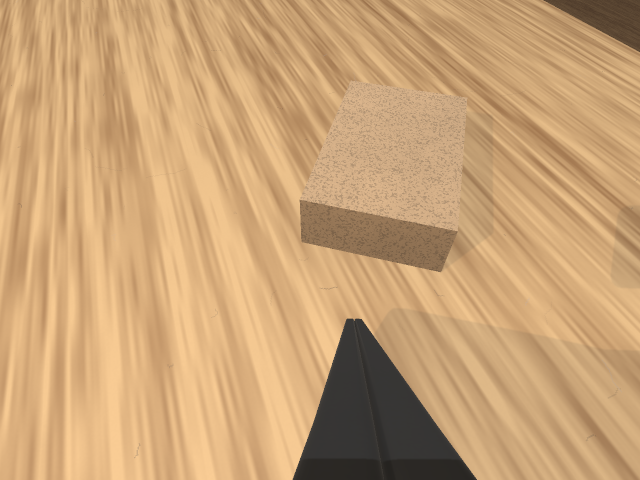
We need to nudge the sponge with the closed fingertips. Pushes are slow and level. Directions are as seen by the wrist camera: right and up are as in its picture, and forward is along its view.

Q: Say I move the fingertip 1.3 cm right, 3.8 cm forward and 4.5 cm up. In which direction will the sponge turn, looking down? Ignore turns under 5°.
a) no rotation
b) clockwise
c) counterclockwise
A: a

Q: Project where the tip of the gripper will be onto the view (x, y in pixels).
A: [375, 206]
